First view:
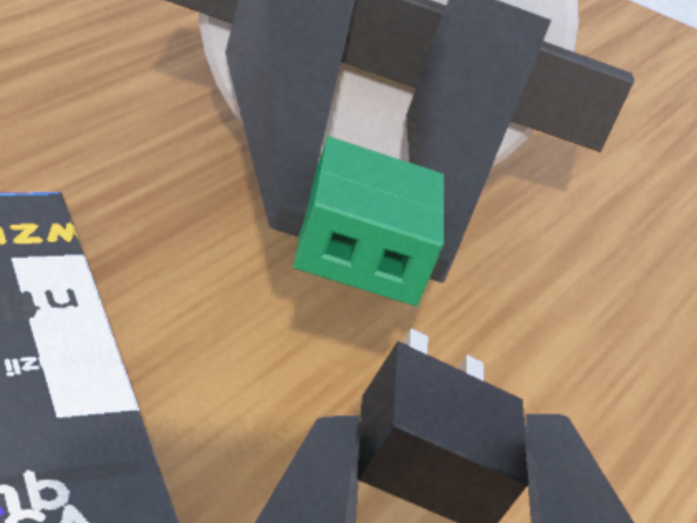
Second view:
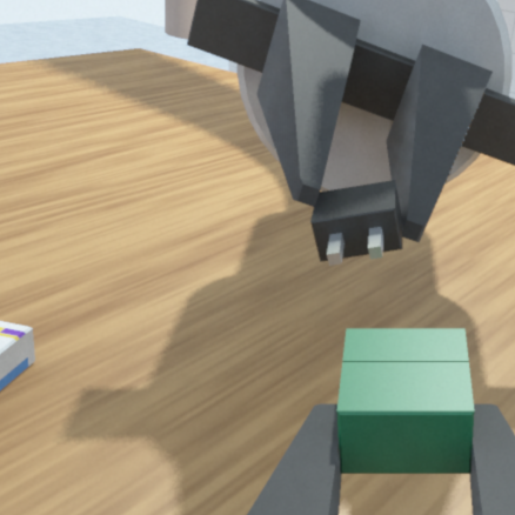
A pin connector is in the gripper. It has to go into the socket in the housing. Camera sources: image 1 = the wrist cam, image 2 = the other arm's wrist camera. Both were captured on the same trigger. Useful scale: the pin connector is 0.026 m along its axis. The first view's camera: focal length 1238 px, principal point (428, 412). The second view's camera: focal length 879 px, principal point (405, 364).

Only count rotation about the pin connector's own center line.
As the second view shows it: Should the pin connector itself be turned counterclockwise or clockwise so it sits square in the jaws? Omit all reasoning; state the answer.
Clockwise

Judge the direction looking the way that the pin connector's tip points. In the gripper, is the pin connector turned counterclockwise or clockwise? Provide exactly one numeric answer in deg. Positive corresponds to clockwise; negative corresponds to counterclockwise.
+30
